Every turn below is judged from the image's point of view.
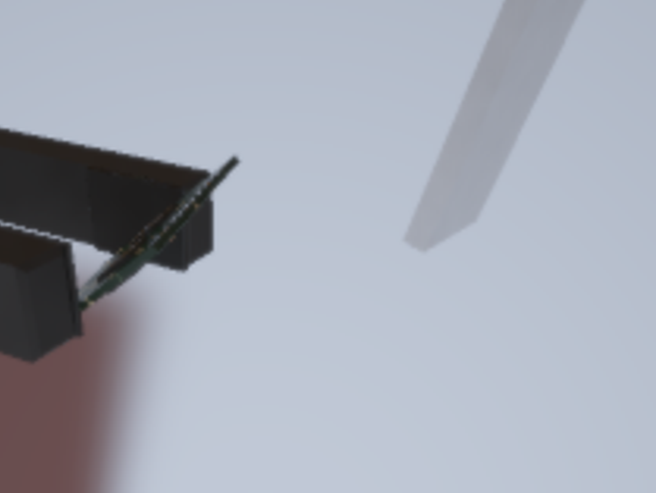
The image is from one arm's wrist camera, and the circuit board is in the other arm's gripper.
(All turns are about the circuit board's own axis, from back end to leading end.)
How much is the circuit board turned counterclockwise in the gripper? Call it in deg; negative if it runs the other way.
11
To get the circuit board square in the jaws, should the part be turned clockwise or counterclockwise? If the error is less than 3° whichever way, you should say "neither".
clockwise
